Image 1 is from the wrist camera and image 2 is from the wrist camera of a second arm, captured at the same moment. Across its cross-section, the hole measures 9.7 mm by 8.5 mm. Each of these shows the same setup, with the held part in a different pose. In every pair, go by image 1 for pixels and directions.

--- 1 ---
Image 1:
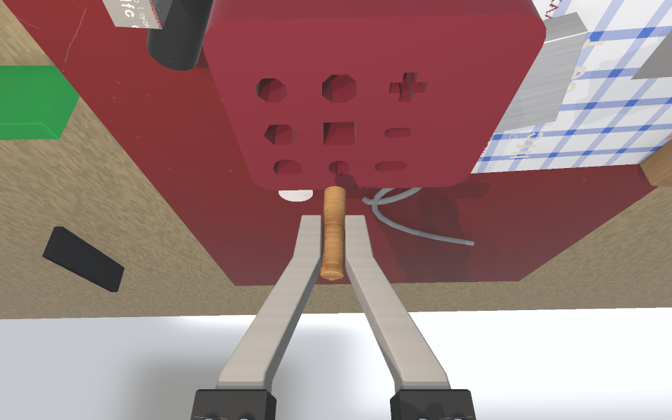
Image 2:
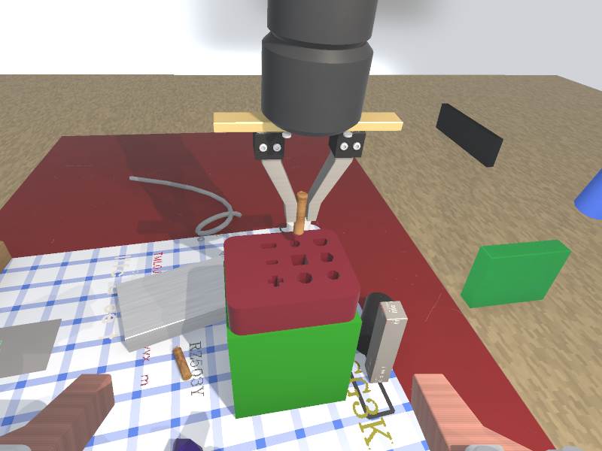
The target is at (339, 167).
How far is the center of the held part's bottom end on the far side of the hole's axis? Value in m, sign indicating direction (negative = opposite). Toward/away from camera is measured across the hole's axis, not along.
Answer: -0.003
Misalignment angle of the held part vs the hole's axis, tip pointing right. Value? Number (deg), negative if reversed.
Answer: 3
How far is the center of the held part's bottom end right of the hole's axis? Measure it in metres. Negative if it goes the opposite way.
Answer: -0.002
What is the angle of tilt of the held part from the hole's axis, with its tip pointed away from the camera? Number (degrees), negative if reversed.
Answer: -2
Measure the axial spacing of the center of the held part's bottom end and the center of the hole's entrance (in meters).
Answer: 0.013

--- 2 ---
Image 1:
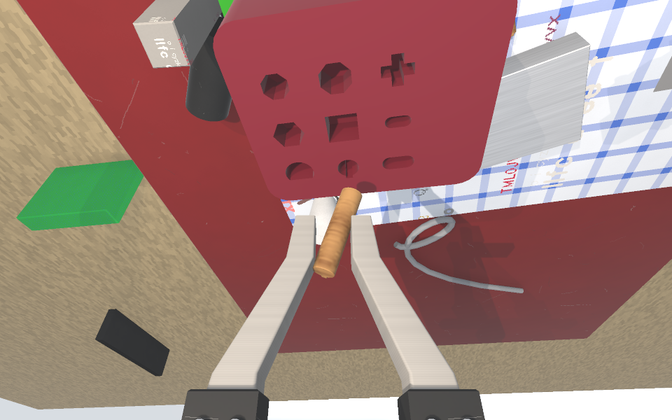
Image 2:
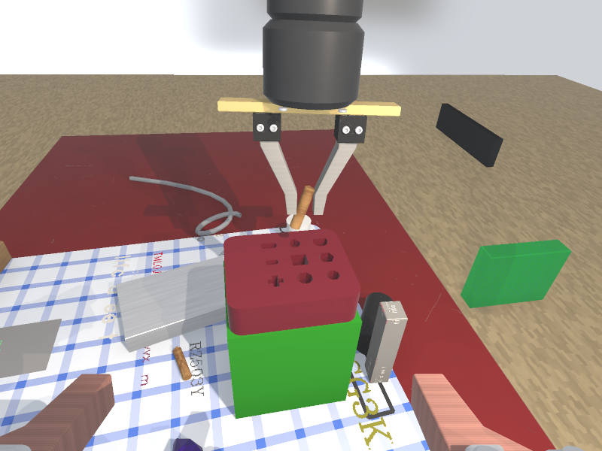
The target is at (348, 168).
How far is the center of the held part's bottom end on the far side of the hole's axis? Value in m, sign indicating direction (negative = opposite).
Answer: -0.003
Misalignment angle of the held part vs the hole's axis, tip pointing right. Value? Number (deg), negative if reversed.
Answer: 19
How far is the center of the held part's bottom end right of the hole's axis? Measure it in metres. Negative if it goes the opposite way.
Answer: 0.001
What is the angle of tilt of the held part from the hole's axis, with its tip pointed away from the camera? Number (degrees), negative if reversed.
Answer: -11
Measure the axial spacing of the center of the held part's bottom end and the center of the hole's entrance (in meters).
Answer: 0.017

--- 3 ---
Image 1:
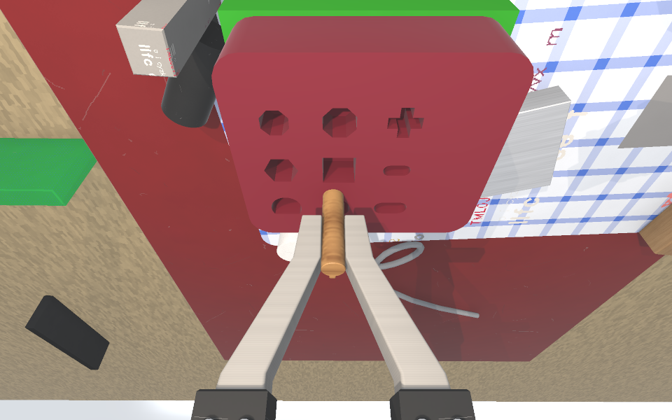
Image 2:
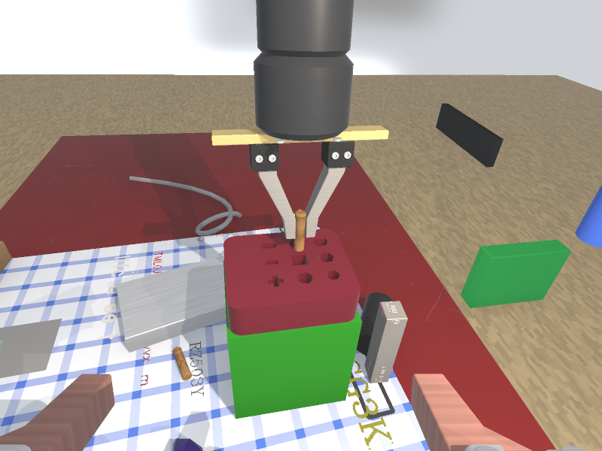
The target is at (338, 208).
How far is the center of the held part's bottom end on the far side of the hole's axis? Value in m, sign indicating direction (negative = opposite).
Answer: -0.007
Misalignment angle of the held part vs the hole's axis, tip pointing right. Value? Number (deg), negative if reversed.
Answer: 0
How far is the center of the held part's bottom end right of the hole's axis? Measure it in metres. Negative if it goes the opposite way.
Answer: -0.002
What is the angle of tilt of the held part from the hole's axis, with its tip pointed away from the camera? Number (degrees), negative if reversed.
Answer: 0
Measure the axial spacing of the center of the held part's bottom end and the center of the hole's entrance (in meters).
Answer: 0.000

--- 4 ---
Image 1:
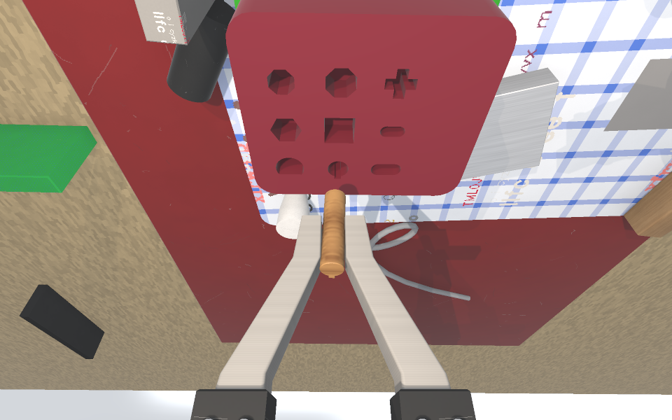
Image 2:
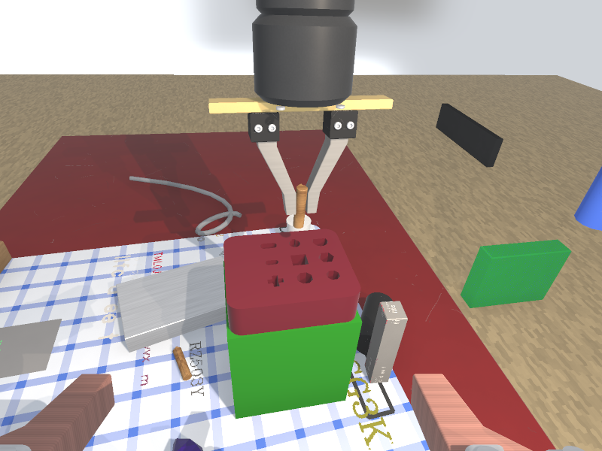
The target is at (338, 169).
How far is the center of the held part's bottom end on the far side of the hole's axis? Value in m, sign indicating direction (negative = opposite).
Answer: -0.004
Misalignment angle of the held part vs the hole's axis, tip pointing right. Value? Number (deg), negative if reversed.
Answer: 2
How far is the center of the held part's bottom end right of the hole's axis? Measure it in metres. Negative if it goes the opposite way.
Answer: -0.001
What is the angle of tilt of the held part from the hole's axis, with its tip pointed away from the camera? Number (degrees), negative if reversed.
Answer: 1
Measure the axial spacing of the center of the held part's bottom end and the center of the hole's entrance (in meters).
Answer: 0.019

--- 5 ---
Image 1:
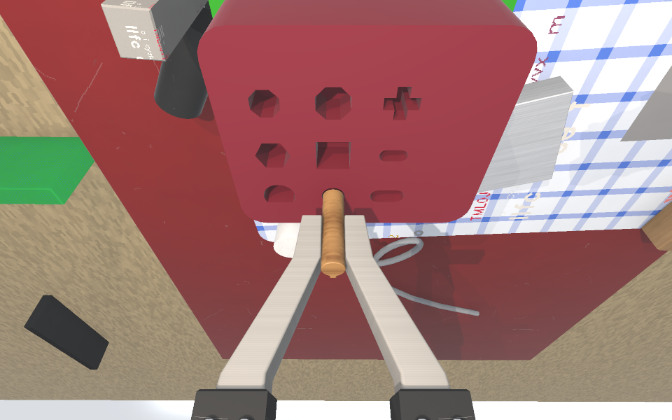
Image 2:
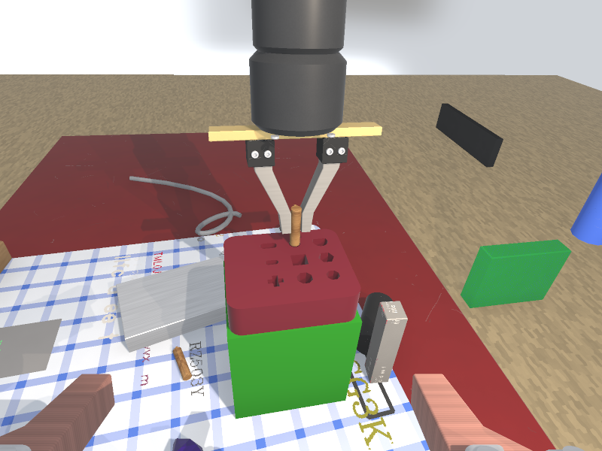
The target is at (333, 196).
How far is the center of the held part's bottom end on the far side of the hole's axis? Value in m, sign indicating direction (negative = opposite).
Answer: 0.000
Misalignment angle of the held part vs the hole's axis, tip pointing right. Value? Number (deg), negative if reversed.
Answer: 0
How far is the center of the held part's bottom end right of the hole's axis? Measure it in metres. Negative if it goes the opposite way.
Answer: 0.000
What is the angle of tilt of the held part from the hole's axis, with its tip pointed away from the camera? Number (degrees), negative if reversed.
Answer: 0
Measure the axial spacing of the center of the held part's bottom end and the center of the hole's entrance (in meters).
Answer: 0.000

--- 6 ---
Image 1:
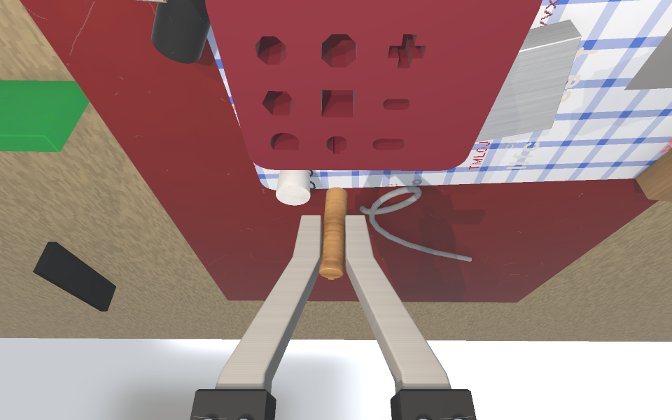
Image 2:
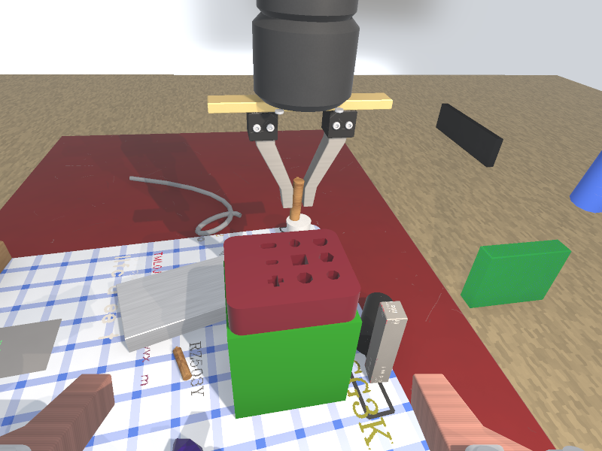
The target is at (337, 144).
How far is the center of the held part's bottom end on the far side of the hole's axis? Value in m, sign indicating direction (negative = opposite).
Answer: 0.005
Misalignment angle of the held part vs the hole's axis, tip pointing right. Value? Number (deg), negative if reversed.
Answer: 4
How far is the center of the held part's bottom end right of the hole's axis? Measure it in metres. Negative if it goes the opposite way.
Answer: 0.000
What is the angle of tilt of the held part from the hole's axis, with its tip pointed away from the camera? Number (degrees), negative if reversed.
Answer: 0
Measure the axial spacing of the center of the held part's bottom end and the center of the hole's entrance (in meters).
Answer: 0.020
